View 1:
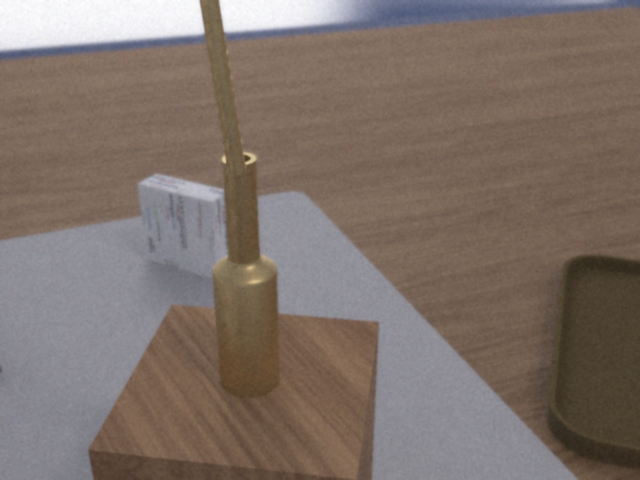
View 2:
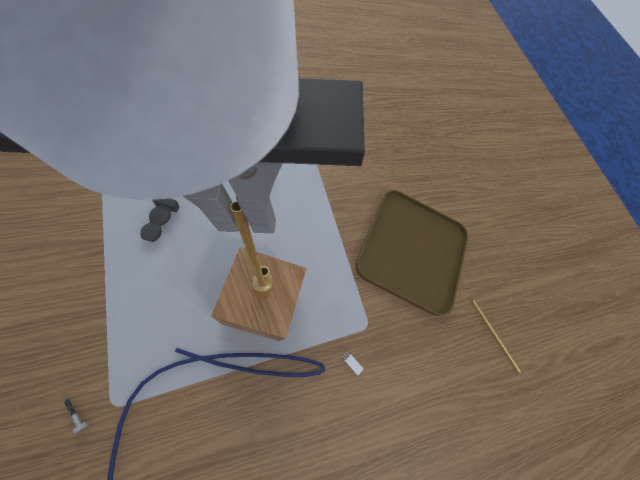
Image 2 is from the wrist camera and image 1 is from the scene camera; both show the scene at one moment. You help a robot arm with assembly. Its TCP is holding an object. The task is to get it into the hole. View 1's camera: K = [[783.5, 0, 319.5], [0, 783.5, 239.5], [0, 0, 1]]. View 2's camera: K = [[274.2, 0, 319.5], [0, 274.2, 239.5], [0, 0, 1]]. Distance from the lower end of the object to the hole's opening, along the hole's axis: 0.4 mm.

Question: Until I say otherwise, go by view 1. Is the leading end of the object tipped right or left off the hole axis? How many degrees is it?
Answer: 6° right
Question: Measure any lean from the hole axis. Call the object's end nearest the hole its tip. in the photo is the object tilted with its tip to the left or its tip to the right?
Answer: right
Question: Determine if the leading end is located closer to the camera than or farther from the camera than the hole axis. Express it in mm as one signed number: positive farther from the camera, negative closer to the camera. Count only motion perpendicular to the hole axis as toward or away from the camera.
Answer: -10.0
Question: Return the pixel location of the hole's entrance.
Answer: (239, 158)
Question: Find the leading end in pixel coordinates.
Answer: (237, 171)
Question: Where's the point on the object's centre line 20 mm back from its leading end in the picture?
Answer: (225, 98)
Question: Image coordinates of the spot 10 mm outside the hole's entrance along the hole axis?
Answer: (237, 124)
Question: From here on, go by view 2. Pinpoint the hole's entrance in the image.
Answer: (263, 271)
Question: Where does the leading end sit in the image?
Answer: (261, 283)
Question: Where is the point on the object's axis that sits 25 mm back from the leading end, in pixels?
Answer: (258, 274)
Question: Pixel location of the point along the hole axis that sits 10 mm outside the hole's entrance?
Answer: (264, 267)
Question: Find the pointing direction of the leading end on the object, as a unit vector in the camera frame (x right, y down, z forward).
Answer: [-0.11, 0.40, 0.91]
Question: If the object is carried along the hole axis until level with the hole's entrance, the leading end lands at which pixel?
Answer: (261, 283)
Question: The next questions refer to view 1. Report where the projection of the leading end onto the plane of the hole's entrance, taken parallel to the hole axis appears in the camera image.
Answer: (237, 173)
